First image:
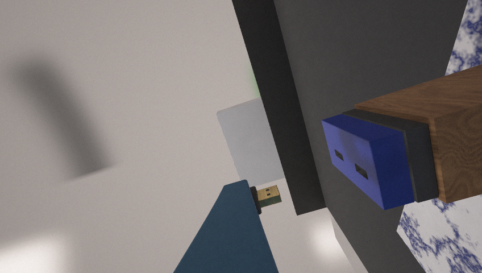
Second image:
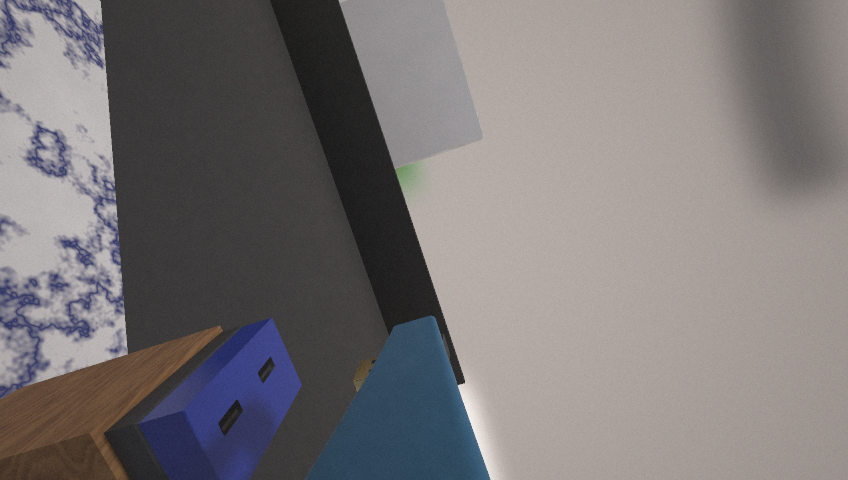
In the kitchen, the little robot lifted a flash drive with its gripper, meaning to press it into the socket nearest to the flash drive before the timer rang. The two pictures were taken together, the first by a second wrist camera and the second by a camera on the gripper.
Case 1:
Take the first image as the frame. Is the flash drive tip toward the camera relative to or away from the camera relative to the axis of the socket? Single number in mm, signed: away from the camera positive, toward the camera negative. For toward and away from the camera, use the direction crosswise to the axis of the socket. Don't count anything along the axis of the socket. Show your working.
The first image: tip at (279, 192), socket at (361, 171)
The second image: tip at (358, 376), socket at (231, 416)
Let g be the gap along the axis, d the offset away from the first image's camera, and s the offset downward in the first image
s ≈ -1.0 mm
In the first image it looks 42.1 mm out along the axis: 0.94 g + 0.33 d = 42.1
In the second image it looks -1.0 mm across the axis (down is positive): -0.83 d - 0.55 s = -1.0
Solving: g = 44.1 mm, d = 1.9 mm
Answer: +1.9

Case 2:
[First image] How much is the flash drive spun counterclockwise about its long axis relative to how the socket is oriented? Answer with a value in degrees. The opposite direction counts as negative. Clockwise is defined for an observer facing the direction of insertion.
0

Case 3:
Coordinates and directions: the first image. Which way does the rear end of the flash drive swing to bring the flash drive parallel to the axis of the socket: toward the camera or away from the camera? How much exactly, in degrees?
away, 1 degree
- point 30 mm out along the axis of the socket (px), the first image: (305, 187)
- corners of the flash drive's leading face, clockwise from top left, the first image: (276, 184), (280, 194), (282, 202), (278, 191)
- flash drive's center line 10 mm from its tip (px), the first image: (261, 198)
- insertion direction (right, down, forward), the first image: [0.95, -0.30, -0.09]
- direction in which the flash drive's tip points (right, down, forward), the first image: [0.95, -0.30, -0.07]
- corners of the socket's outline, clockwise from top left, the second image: (237, 398), (243, 410), (224, 436), (217, 423)
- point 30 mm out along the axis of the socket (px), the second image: (316, 392)
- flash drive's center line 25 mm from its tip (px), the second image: (433, 356)
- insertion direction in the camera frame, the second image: [-0.95, 0.30, 0.09]
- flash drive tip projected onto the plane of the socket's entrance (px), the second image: (234, 412)
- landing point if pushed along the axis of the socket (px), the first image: (359, 169)

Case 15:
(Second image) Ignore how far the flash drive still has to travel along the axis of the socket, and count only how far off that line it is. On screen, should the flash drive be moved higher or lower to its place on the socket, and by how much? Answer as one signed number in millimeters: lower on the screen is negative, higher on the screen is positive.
-0.9 mm
